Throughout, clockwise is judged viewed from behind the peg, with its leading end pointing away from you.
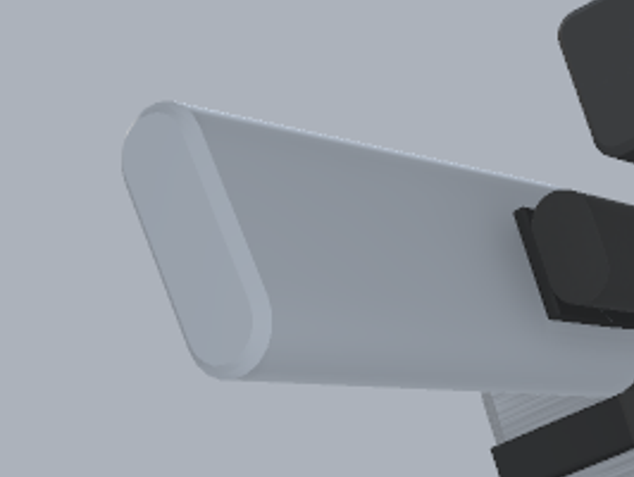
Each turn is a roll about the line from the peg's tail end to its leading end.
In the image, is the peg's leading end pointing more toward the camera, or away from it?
Toward
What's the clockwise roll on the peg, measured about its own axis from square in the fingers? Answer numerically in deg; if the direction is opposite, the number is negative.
+7
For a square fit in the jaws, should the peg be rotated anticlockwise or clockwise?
Anticlockwise
